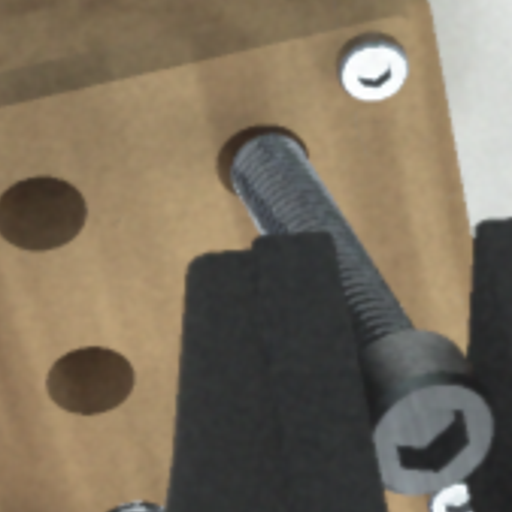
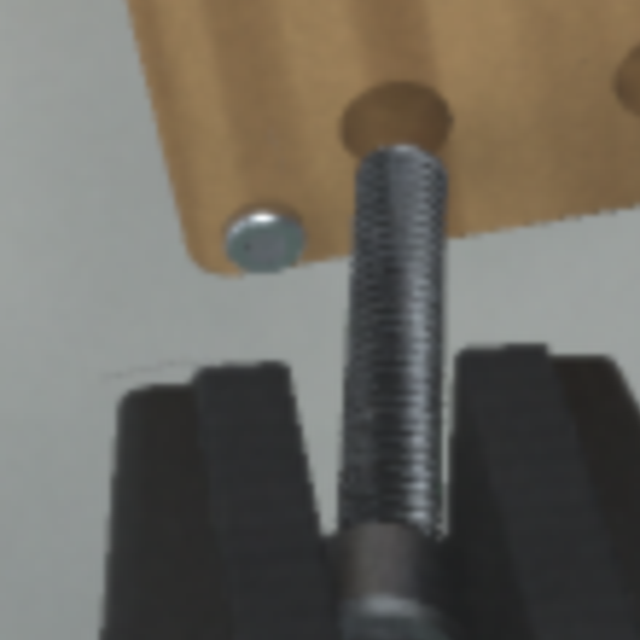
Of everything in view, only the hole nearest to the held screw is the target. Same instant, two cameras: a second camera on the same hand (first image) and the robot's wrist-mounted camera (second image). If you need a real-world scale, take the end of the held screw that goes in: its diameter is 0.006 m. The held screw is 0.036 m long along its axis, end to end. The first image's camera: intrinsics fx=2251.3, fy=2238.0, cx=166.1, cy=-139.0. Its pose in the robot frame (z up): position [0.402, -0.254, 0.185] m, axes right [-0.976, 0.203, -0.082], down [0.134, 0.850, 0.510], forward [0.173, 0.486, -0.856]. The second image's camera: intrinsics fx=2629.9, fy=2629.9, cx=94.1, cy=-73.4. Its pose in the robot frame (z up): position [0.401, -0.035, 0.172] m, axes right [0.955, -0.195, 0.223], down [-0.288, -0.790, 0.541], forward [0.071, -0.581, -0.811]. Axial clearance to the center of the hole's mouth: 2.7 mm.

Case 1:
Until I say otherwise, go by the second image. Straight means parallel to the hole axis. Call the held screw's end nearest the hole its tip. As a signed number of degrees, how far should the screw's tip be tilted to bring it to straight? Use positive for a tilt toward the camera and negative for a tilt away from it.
-4°
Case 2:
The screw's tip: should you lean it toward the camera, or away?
away
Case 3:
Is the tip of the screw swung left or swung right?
It's swung right.
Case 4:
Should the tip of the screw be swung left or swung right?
It should be swung left.
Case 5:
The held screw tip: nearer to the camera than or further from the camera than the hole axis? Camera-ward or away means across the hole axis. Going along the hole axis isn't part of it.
further
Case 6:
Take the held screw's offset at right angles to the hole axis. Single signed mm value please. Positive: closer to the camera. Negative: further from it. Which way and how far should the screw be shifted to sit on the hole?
1.7
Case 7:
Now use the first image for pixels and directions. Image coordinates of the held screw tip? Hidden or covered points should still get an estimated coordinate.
(266, 165)
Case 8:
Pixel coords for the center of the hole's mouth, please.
(262, 162)
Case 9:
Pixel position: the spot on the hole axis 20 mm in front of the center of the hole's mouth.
(302, 330)
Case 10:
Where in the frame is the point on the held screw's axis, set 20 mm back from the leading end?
(351, 306)
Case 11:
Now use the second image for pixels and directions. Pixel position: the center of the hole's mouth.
(395, 125)
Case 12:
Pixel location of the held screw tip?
(401, 173)
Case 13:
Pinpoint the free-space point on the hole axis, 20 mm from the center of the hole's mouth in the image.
(441, 346)
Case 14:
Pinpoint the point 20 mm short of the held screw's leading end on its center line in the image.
(392, 425)
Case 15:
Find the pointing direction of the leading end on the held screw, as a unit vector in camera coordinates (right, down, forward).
[0.11, -0.67, 0.74]
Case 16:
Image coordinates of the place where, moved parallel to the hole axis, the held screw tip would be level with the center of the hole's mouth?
(395, 145)
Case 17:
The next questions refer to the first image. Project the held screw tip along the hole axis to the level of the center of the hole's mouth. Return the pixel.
(261, 144)
